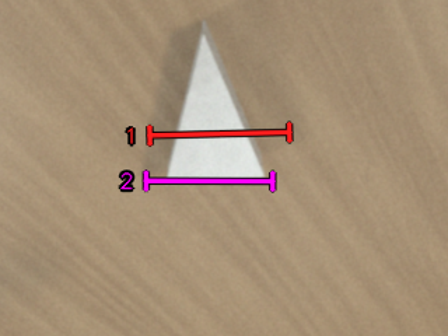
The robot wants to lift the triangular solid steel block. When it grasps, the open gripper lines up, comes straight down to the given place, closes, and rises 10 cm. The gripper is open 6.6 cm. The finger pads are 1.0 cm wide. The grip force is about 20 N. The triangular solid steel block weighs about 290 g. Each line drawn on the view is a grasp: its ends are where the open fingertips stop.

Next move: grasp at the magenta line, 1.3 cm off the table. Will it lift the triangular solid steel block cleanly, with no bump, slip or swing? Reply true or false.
false
